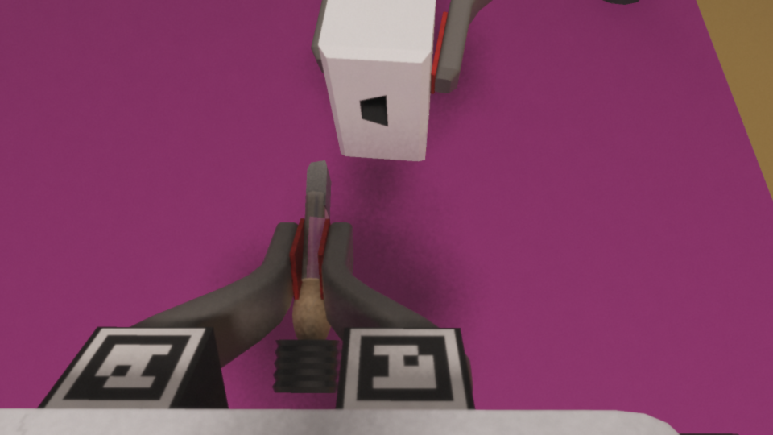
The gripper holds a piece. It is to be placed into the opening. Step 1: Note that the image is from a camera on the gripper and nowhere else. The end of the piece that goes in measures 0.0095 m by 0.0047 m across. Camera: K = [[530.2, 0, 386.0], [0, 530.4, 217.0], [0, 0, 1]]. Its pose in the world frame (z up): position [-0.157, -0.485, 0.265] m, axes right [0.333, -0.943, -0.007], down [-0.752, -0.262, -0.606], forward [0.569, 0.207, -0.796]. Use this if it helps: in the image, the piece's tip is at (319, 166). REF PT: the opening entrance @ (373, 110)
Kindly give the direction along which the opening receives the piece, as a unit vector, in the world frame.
[0.95, 0.22, 0.20]

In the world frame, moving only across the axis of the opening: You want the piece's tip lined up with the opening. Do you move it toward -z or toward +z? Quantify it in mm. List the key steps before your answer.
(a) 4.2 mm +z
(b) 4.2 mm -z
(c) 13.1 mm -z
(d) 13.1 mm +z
Move to the right ≈ 10.0 mm, along [0.26, -0.95, -0.18]
Move away from the viewer ≈ -15.5 mm, along [0.15, 0.23, -0.96]
z: 10.0 × -0.18 + -15.5 × -0.96 = 13.1 mm
Final answer: d

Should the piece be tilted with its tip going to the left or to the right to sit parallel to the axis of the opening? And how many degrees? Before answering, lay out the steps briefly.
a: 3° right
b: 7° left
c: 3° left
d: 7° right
Tip at (319, 166)
50 mm back along its center line: (309, 391)
If it were straight, that would be at (278, 387)
The difference has a component of 30.9 px to the right
At about 5.06 px/mm, that's 30.9 / 5.06 = 6.1 mm
Its rear end leans asin(6.1 / 50) = 7° that way, so its tip points to the left
Final answer: d

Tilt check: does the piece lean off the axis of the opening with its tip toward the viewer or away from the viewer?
Toward

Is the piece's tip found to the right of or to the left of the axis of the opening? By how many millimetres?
Left, 10.0 mm

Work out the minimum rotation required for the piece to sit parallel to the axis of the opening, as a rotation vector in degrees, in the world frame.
[-1, 8, -6]

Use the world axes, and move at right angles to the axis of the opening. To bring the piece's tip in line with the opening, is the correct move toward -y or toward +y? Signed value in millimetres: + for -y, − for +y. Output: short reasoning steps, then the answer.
Move to the right ≈ 10.0 mm, along [0.26, -0.95, -0.18]
Move away from the viewer ≈ -15.5 mm, along [0.15, 0.23, -0.96]
y: 10.0 × -0.95 + -15.5 × 0.23 = -13.1 mm
Final answer: 13.1

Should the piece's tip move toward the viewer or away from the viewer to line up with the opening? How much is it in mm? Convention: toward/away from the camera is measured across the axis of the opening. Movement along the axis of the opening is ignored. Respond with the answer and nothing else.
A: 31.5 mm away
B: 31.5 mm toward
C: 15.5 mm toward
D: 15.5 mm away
C

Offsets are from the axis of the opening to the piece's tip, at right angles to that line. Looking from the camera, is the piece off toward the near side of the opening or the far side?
Far side

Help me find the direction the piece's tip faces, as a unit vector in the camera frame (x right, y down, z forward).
[0.00, -0.95, 0.31]

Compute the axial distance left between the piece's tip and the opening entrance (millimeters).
6.9 mm

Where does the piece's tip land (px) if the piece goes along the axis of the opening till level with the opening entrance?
(324, 141)
